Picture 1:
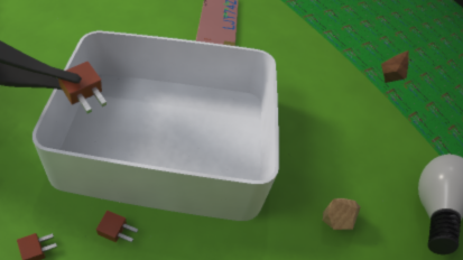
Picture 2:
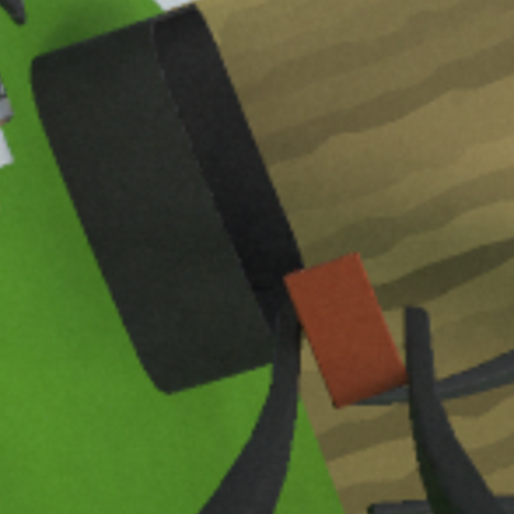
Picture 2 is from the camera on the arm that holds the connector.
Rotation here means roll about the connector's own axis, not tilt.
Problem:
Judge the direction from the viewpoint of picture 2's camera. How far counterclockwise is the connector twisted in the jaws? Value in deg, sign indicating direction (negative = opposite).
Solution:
+20.6
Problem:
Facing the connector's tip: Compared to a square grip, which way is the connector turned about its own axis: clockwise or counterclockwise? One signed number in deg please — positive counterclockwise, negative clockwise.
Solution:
-20.6
